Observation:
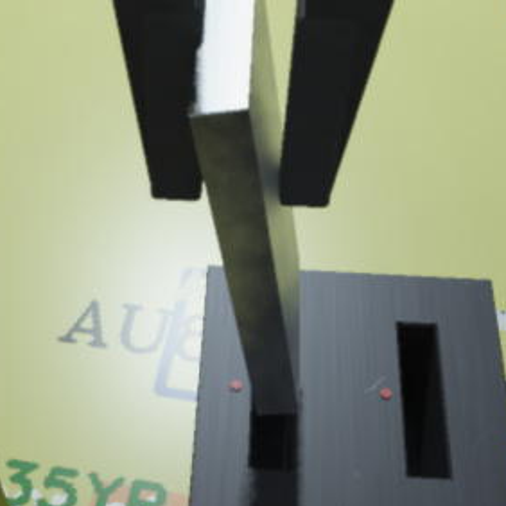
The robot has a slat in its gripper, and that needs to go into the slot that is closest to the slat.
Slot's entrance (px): (273, 387)
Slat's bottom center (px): (279, 334)
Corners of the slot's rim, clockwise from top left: (256, 315), (293, 317), (291, 468), (250, 466)
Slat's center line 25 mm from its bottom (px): (261, 228)
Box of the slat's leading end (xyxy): [257, 262, 299, 415]
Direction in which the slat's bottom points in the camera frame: [0.18, 0.56, 0.81]
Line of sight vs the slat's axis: 41°
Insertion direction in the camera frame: [-0.01, 0.54, 0.84]
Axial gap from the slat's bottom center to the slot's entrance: 16 mm
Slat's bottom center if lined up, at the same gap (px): (279, 334)
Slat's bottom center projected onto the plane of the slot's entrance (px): (273, 387)
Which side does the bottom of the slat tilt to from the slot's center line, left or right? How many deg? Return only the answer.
11° right
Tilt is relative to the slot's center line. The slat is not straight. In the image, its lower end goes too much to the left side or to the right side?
right
